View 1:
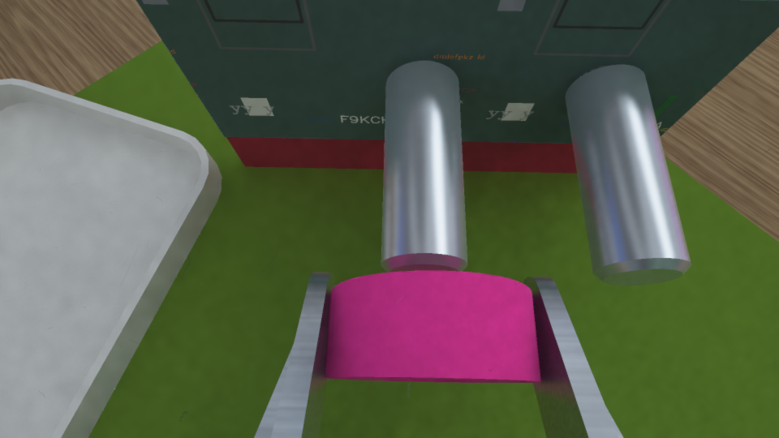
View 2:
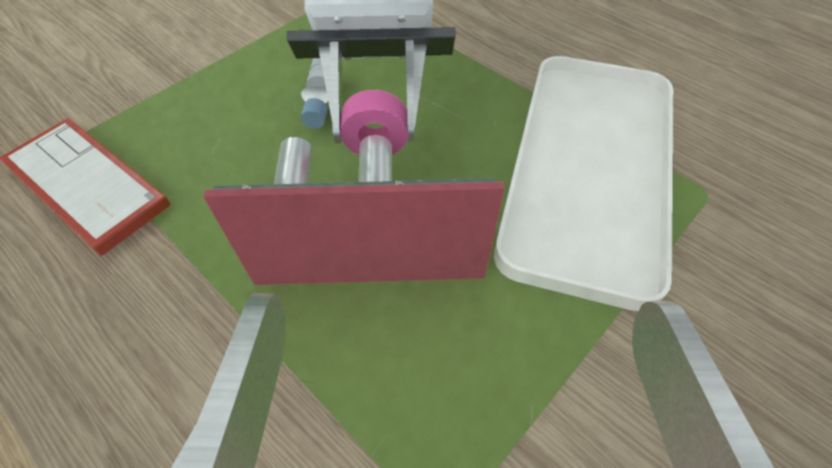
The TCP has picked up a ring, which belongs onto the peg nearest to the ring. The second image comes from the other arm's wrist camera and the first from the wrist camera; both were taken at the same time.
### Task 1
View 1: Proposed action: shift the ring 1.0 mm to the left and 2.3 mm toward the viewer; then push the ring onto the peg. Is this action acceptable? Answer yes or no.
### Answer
No. That move goes the wrong way. Shift the ring 1.0 mm to the left and 2.3 mm away from the viewer. Then guide it straight on.

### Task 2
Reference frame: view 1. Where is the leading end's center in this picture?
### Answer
(429, 295)

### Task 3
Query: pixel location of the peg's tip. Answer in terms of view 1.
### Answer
(424, 273)

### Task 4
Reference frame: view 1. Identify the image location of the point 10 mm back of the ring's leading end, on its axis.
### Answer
(430, 349)

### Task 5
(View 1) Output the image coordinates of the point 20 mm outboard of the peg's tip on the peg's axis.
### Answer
(425, 379)

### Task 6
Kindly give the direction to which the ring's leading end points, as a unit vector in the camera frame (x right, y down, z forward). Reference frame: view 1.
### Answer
[0.02, -0.93, 0.37]

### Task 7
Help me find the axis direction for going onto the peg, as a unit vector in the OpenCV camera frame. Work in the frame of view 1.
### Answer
[0.02, -0.93, 0.37]

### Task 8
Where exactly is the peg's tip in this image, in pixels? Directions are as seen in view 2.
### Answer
(376, 144)

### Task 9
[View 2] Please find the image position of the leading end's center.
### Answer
(374, 135)

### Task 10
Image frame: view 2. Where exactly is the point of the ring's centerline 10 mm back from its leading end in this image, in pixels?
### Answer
(374, 122)

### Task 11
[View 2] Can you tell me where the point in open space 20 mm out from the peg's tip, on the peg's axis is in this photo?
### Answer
(376, 119)

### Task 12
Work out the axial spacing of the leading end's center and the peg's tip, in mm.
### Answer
4.8

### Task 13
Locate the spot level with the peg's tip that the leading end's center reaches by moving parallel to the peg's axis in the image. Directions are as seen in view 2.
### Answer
(374, 141)

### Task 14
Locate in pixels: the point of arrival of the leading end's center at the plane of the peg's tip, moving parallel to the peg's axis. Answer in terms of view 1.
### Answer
(428, 270)

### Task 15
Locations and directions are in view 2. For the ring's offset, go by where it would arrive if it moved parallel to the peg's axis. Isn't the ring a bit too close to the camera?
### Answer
Yes
